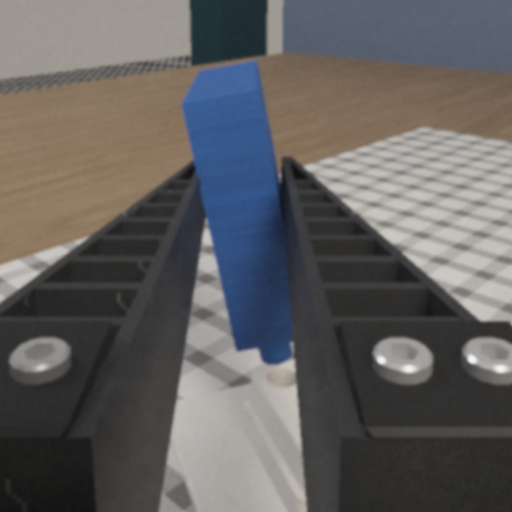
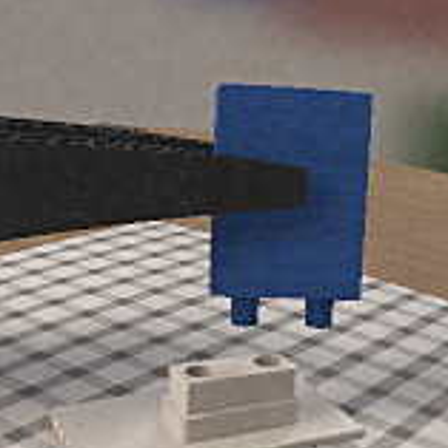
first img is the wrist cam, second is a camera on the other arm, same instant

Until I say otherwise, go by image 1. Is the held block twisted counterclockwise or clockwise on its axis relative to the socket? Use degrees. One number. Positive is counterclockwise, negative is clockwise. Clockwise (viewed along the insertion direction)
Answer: -21
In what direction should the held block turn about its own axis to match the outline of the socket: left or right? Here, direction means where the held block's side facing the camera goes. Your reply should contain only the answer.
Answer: Right
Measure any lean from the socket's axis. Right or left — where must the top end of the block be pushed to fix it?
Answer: It must be pushed to the right.
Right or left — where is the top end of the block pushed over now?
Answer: It is pushed over to the left.
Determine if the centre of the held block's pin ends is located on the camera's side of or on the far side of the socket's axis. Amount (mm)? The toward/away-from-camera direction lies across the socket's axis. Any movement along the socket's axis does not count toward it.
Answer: Far side, 14.0 mm
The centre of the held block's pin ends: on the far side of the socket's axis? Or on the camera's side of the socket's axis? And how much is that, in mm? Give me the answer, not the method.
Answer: Far side, 14.0 mm
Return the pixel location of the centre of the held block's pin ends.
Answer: [275, 333]
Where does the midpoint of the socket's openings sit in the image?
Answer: [299, 402]
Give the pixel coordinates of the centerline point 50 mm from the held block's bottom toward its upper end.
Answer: [241, 162]
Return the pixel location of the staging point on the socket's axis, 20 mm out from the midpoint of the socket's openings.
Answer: [301, 333]
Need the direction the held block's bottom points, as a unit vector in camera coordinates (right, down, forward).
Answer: [0.18, 0.95, 0.25]
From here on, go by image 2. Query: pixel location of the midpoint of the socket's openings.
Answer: [234, 366]
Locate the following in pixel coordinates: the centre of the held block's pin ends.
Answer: [281, 325]
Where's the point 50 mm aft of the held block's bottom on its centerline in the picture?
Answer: [289, 163]
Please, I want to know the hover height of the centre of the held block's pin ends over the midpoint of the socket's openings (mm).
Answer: 11.6 mm
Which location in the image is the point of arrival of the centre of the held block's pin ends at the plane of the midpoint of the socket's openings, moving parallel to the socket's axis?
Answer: [278, 359]
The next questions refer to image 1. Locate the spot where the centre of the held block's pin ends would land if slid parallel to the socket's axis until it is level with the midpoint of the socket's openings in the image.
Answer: [275, 370]
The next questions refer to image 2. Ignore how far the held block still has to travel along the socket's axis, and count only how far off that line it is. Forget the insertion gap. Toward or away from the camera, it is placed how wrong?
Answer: Too far away from the camera
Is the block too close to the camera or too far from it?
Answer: Too far
